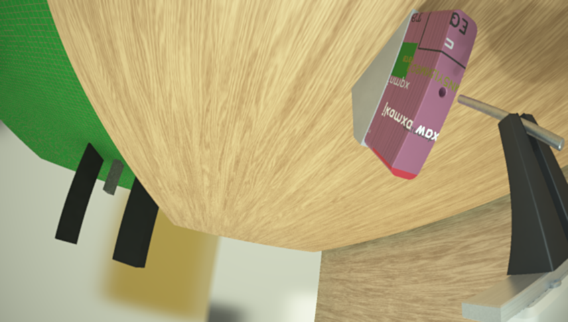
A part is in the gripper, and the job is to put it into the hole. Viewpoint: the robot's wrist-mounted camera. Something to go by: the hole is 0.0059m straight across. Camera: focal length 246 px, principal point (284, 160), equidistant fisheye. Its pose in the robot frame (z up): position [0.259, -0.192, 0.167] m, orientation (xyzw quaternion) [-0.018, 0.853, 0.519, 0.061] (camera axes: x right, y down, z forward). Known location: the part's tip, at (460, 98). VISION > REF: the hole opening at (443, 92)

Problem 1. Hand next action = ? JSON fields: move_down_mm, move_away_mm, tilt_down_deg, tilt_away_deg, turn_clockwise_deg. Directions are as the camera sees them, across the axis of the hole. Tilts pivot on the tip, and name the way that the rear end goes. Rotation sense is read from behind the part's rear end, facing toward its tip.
{"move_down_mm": 0.1, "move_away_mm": 0.3, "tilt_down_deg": 2, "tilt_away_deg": 0, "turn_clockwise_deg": 0}
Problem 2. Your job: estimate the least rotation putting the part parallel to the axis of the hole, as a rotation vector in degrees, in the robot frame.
[-2, 0, 0]
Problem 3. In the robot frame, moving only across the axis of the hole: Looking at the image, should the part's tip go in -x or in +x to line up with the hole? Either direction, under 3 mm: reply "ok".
ok
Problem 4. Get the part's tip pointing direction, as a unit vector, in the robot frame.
[0.19, 0.60, -0.77]
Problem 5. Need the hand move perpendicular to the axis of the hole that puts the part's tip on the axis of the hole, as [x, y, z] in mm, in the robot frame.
[-0.3, 0.2, 0.1]
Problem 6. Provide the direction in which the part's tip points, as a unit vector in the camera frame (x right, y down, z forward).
[-0.08, -0.42, 0.90]
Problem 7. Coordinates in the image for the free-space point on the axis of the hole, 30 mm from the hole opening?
(479, 107)
